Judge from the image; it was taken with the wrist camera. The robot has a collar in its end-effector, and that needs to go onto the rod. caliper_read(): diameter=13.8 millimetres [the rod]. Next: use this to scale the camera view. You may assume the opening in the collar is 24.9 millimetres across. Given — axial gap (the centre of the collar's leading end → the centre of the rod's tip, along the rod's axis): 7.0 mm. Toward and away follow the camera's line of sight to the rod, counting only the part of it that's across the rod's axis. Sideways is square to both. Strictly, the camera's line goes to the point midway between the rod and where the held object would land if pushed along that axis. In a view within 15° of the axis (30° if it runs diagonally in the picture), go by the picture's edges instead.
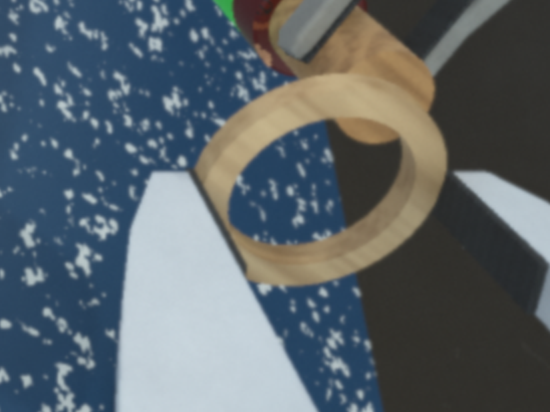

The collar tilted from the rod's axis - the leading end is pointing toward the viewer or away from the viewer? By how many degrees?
toward, 9°

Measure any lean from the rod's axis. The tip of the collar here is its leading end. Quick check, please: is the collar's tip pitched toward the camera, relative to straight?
Yes

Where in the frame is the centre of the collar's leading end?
(310, 175)

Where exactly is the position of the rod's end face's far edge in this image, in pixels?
(410, 130)

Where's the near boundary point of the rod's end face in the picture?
(356, 64)

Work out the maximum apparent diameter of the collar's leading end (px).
254 px

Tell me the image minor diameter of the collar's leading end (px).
178 px

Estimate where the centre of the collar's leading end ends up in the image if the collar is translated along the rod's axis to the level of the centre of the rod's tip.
(292, 151)
